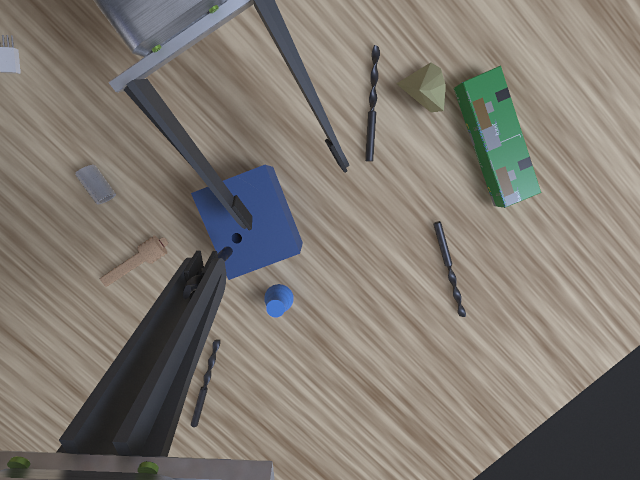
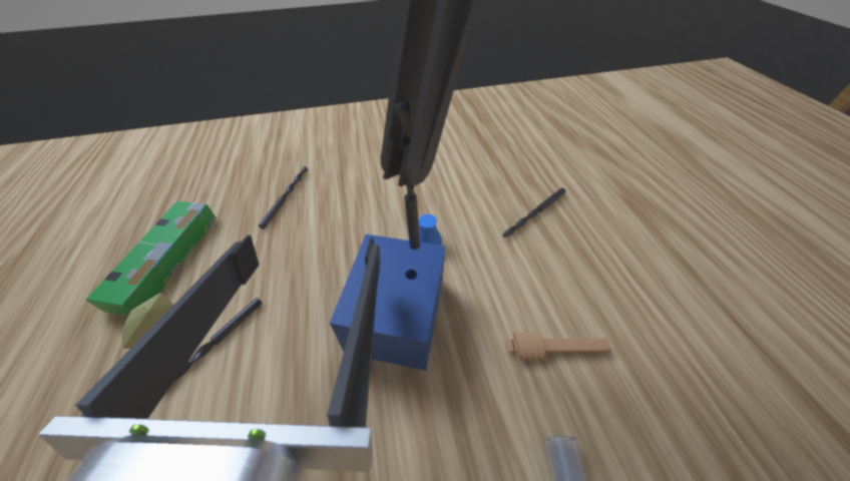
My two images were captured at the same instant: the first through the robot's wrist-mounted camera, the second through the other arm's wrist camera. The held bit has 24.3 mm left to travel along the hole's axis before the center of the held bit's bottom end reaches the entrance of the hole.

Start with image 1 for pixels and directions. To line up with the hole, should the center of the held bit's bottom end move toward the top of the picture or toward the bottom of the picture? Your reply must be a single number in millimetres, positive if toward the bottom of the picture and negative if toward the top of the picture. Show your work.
Leading end at (227, 251), hole at (236, 238)
Gap along the axis ≈ 24.3 mm
Pushed straight in, it lands at (236, 244)
Its miss has a component of 6.3 px toward the bottom of the picture
Scale that way ≈ 1.34 px/mm
Offset = 6.3 / 1.34 = 4.7 mm
So: -4.7
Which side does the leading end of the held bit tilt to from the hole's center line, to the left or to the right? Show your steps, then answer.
Leading end at (227, 251)
50 mm back along its center line: (209, 269)
If it were straight, that would be at (204, 269)
The difference has a component of 4.7 px to the right
At about 1.88 px/mm, that's 4.7 / 1.88 = 2.5 mm
Its tail end leans asin(2.5 / 50) = 3° that way, so its leading end points to the left
So: left
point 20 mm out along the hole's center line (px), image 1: (229, 243)
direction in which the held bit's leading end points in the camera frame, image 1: [-0.06, -0.17, 0.98]
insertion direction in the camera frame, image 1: [-0.01, -0.17, 0.99]
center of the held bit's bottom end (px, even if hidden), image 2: (415, 246)
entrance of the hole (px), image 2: (411, 274)
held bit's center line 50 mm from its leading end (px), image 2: (408, 179)
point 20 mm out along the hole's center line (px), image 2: (410, 255)
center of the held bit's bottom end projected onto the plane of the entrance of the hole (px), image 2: (415, 269)
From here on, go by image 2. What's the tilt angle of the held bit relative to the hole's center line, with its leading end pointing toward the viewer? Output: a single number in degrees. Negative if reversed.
2
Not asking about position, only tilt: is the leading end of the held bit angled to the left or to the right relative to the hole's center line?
right
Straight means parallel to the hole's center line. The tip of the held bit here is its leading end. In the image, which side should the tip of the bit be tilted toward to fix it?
Left
